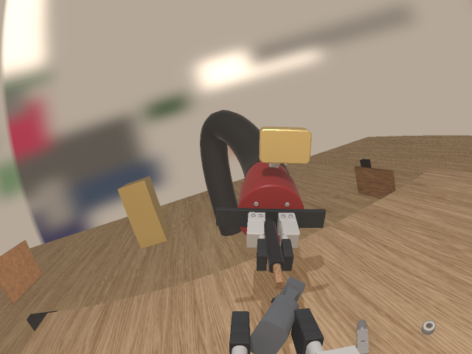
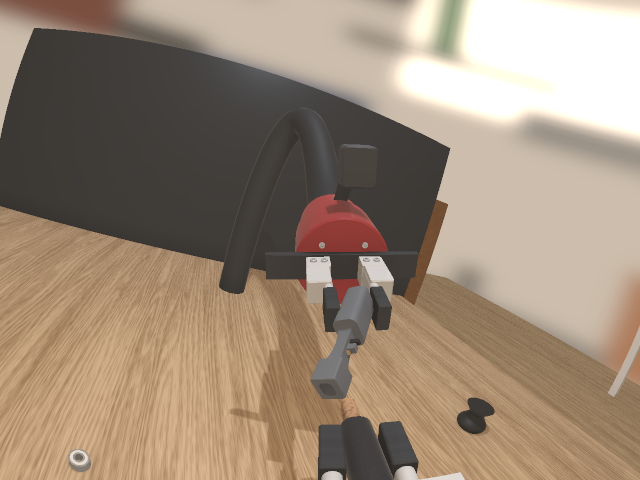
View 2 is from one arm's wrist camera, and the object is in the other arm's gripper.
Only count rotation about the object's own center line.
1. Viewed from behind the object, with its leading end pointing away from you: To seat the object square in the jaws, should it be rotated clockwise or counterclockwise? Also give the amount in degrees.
counterclockwise, 26°

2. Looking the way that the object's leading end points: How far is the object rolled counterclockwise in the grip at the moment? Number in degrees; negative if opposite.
-26

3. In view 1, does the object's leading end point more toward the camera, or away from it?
away
